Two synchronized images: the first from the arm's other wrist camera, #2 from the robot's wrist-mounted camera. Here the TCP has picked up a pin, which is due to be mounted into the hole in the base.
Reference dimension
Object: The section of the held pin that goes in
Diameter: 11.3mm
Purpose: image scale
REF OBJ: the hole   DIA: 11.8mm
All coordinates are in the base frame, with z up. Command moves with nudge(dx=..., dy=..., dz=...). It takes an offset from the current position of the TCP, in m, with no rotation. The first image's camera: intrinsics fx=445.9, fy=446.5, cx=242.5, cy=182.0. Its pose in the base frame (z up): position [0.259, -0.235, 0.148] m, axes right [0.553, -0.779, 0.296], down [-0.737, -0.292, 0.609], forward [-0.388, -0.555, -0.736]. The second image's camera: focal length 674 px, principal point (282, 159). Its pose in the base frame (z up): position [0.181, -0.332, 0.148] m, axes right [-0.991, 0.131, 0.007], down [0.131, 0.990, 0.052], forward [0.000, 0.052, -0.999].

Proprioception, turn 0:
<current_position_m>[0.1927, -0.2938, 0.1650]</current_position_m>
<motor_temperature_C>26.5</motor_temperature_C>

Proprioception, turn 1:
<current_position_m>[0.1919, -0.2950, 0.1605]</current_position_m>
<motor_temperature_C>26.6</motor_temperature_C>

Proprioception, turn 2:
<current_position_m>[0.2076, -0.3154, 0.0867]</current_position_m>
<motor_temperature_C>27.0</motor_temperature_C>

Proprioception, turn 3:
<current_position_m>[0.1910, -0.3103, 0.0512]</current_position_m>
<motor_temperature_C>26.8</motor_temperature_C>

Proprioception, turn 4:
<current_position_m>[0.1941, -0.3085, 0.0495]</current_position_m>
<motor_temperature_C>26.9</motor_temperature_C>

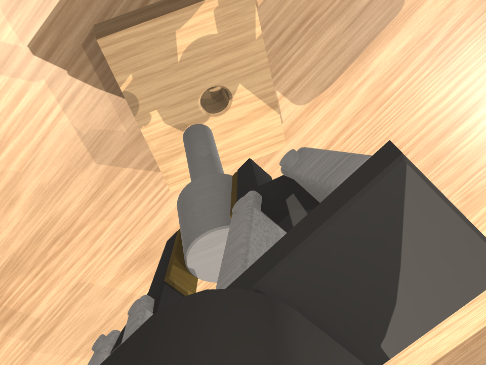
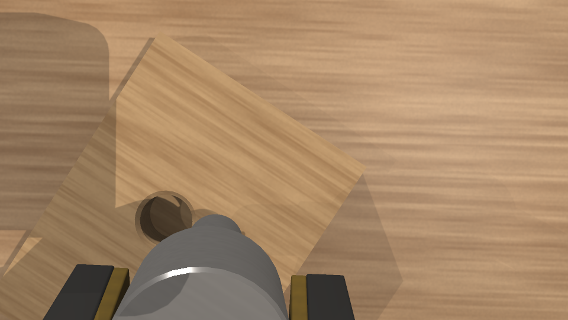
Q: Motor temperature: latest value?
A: 26.9 C
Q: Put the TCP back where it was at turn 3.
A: nudge(dx=-0.0031, dy=-0.0018, dz=0.0017)
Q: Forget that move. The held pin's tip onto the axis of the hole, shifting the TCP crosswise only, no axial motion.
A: nudge(dx=0.0117, dy=-0.0041, dz=0.0000)
